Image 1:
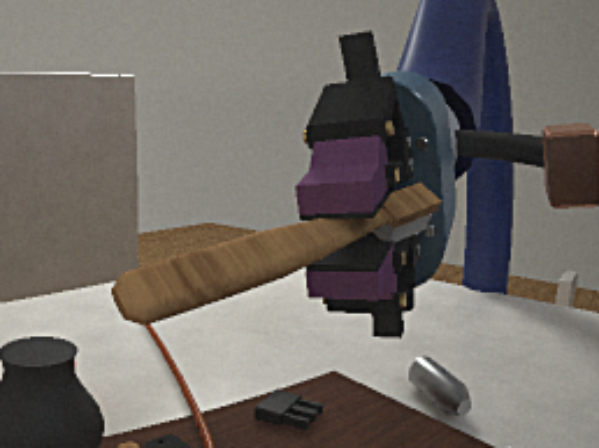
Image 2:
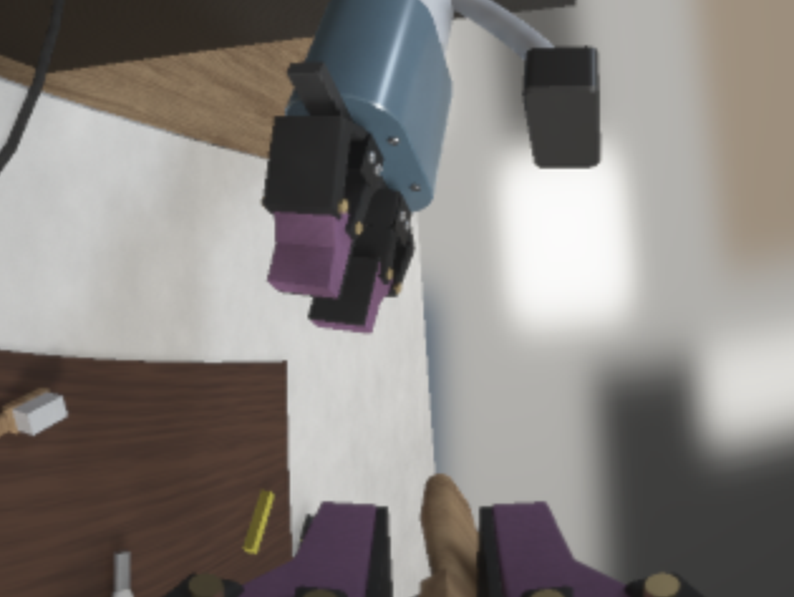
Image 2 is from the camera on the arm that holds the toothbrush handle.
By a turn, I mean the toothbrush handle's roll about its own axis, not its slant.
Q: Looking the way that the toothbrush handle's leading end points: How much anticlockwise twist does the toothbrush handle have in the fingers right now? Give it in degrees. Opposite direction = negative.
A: 31.8
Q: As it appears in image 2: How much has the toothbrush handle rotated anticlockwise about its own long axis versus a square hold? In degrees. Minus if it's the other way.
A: 31.8
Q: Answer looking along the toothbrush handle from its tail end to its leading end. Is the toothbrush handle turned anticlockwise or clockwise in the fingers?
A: anticlockwise
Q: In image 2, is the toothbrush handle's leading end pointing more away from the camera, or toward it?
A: away
